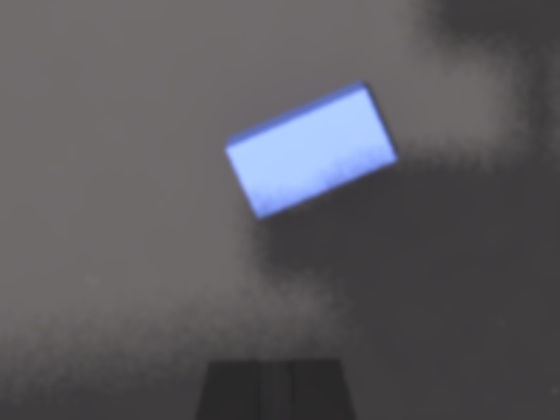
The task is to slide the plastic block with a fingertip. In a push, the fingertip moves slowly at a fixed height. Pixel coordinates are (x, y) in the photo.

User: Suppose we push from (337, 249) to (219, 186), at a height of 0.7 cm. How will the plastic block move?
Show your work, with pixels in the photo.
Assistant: In the photo, it goes mostly left.
The center of mass is at (310, 148).
The push's line passes below the center of mass.
Pushing left, below the center of mass, turns it clockwise.
Answer: It slides, and turns clockwise by about 30° (seen from above).
